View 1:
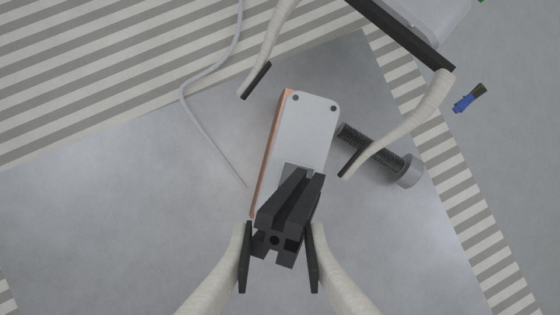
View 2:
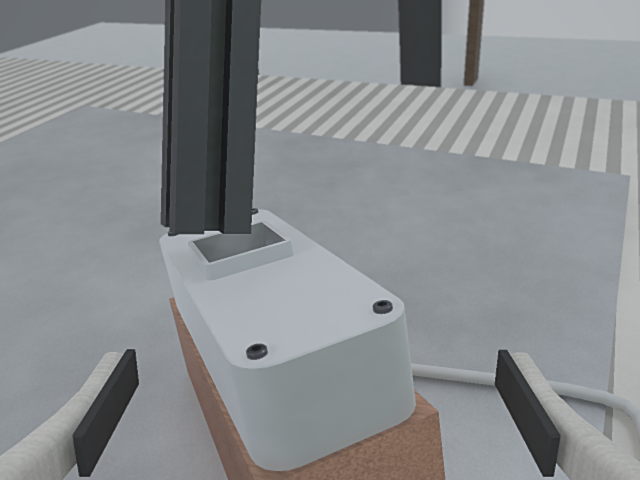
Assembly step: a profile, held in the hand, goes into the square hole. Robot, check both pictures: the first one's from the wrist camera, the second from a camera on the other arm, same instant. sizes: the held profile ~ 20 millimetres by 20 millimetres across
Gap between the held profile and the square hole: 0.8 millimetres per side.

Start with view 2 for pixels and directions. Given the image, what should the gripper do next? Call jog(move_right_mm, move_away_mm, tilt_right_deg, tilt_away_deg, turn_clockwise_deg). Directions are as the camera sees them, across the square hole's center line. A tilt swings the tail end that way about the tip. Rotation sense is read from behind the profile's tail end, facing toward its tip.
jog(8.1, 1.9, -15, -9, 2)
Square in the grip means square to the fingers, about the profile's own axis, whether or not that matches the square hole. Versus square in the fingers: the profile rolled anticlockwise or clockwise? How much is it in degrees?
13 deg clockwise
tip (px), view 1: (308, 184)
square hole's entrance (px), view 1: (295, 180)
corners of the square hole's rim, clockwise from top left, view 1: (284, 161), (314, 169), (305, 198), (276, 191)
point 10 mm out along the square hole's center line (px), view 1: (297, 183)
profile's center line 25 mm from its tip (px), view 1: (302, 194)
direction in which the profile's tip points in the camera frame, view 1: [0.23, -0.17, 0.96]
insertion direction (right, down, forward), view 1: [-0.07, -0.14, 0.99]
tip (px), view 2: (204, 228)
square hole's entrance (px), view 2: (237, 240)
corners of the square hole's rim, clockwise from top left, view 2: (192, 241), (261, 222), (286, 240), (209, 262)
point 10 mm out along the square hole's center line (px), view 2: (230, 207)
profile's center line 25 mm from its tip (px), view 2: (207, 136)
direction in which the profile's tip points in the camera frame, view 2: [-0.06, 0.99, 0.14]
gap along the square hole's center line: 6.0 mm
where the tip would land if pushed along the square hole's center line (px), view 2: (209, 249)
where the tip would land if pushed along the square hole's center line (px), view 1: (306, 182)
